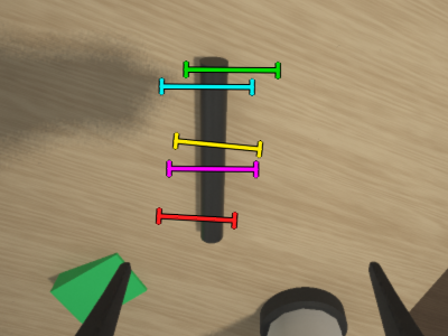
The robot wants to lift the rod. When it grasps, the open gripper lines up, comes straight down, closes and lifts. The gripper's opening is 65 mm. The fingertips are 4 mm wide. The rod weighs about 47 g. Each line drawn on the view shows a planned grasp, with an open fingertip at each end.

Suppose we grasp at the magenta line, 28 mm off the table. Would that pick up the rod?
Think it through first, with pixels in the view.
Open fingertips: (169, 168) and (256, 169)
Way in: clear.
Between the pads: nothing. They close 8 mm short of it.
Answer: No.
